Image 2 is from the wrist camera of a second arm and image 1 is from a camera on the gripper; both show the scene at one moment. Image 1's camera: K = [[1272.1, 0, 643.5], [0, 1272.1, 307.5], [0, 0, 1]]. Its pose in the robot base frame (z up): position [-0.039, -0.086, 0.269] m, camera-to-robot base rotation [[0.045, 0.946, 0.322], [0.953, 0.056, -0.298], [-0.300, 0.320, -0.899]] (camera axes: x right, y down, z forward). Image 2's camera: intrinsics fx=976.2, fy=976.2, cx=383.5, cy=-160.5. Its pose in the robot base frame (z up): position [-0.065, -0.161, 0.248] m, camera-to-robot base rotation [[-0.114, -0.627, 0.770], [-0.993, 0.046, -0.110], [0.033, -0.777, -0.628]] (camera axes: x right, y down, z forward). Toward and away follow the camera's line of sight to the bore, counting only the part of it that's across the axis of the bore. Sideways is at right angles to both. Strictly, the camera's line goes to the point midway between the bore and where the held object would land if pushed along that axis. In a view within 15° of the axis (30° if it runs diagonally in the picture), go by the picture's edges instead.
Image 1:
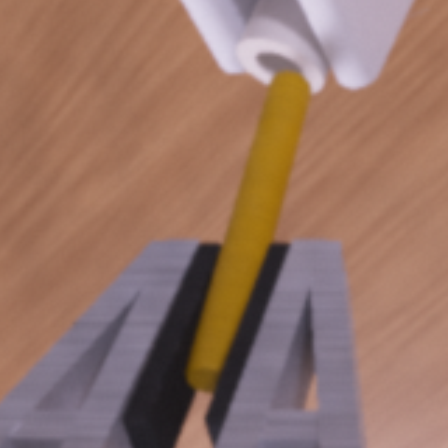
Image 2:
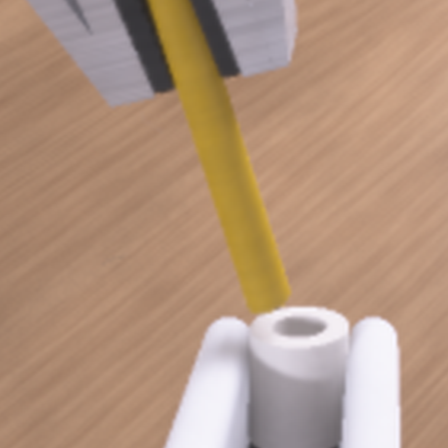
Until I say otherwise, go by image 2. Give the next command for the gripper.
Swing the gripped peg's back end 17 degrees right and 12 degrees to the far side, pivoting on its tip. Move the gripped peg 2.7 mm right and 0.6 mm to the far side. Then push it straight in.
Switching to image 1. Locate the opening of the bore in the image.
[279, 67]
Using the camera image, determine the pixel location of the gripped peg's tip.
[291, 84]
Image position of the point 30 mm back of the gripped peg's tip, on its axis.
[228, 316]
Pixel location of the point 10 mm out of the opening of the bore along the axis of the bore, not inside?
[243, 149]
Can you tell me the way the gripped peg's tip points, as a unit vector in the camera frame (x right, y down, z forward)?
[0.00, -0.76, 0.64]
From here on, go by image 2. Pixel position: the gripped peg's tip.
[270, 301]
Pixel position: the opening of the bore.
[299, 326]
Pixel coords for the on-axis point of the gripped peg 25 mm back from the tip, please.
[189, 49]
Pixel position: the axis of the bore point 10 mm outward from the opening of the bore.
[301, 214]
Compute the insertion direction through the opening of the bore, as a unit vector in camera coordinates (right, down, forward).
[-0.01, 1.00, -0.09]
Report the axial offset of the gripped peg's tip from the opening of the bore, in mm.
2.4 mm
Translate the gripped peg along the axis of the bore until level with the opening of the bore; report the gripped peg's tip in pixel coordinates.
[269, 329]
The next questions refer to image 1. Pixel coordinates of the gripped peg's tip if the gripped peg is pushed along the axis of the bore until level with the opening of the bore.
[300, 65]
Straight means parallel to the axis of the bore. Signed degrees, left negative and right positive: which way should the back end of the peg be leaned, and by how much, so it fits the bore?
-5°
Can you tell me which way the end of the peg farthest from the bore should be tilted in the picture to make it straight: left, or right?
Left
